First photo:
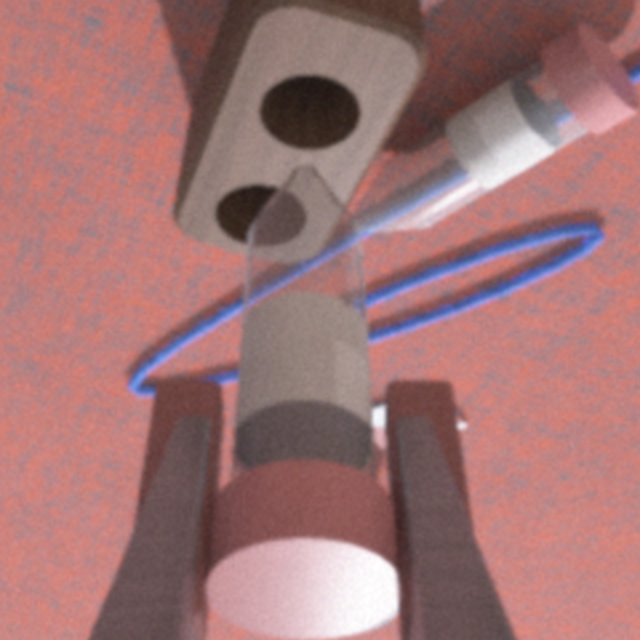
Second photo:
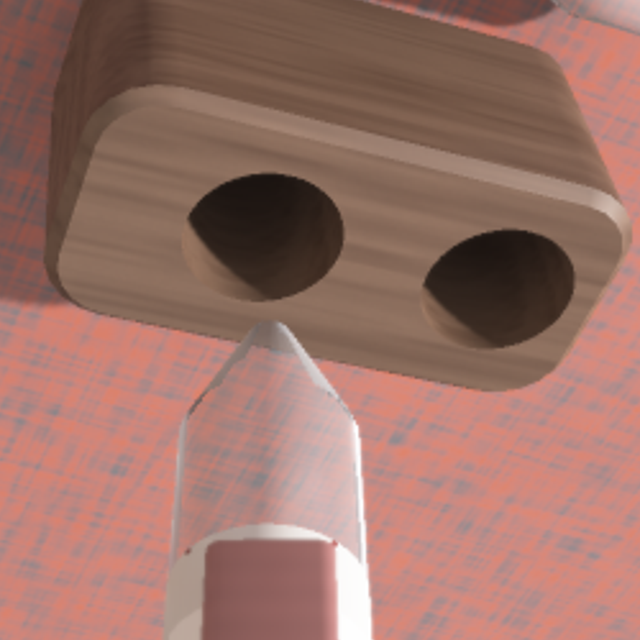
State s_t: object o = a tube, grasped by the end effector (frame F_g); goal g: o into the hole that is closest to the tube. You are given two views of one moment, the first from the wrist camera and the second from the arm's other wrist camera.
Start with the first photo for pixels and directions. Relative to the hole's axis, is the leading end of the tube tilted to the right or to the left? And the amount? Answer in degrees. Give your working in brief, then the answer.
Leading end at x=305, y=174
50 mm back along its center line: x=304, y=406
If it were straight, that would be at x=295, y=424
The difference has a component of 7.9 px to the right
At about 7.08 px/mm, that's 7.9 / 7.08 = 1.1 mm
Its back end leans asin(1.1 / 50) = 1° that way, so its leading end points to the left
Final answer: 1° left

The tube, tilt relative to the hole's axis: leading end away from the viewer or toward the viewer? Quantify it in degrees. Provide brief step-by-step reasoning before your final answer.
Leading end at x=305, y=174
50 mm back along its center line: x=304, y=406
If it were straight, that would be at x=295, y=424
The difference has a component of 17.3 px toward the viewer
At about 3.84 px/mm, that's 17.3 / 3.84 = 4.5 mm
Its back end leans asin(4.5 / 50) = 5° that way, so its leading end points away from the viewer
Final answer: 5° away
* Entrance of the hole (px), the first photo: x=310, y=113
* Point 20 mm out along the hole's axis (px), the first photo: x=307, y=187
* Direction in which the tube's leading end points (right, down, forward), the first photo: [0.00, -0.57, 0.82]
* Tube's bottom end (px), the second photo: x=269, y=336
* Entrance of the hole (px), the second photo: x=263, y=239
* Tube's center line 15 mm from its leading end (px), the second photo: x=269, y=428
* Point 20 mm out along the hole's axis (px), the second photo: x=277, y=348
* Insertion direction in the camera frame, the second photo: [-0.09, -0.59, 0.80]
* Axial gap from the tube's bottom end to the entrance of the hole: 17.5 mm
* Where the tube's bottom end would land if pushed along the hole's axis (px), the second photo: x=257, y=242
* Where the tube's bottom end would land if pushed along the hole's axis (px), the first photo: x=307, y=110

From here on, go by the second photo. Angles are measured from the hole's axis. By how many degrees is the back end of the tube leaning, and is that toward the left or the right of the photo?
5°, toward the left.

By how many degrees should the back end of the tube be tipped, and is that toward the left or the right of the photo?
5°, toward the right.
